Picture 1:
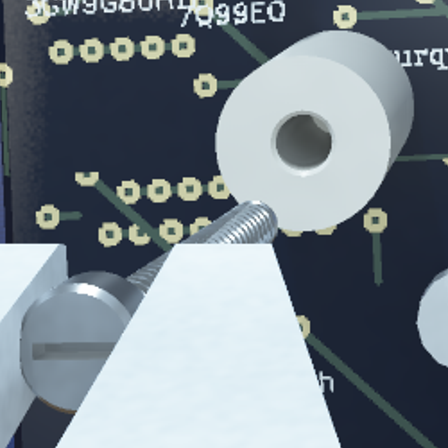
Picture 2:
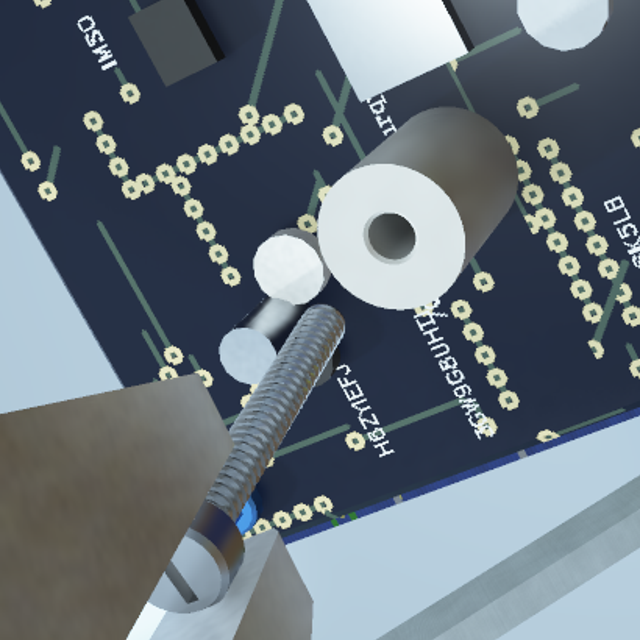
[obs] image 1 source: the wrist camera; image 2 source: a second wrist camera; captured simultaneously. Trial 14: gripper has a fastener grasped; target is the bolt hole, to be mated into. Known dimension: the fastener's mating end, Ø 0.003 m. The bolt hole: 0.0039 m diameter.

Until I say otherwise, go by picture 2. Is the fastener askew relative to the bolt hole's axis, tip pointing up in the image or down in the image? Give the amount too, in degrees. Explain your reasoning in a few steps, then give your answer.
Tip at [325, 321]
20 mm back along its center line: [205, 519]
If it were straight, that would be at [180, 478]
The difference has a component of 40.1 px down in the image
At about 17.05 px/mm, that's 40.1 / 17.05 = 2.4 mm
Its tail end leans asin(2.4 / 20) = 7° that way, so its tip points up in the image
So: 7 deg up

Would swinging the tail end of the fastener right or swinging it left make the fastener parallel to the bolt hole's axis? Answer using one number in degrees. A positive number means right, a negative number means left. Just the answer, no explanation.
-3

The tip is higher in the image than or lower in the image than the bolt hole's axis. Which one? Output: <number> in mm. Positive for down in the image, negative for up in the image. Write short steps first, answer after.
Tip at [325, 321], bolt hole at [390, 237]
Gap along the axis ≈ 17.2 mm
Pushed straight in, it lands at [409, 230]
Its miss has a component of 8.9 px up in the image
Scale that way ≈ 12.21 px/mm
Offset = 8.9 / 12.21 = 0.7 mm
So: -0.7
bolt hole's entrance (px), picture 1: [303, 143]
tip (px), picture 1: [254, 225]
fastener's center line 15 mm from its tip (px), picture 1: [155, 294]
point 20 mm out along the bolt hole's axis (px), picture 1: [244, 205]
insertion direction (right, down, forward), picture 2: [0.19, -0.25, 0.95]
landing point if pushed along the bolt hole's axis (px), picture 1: [303, 168]
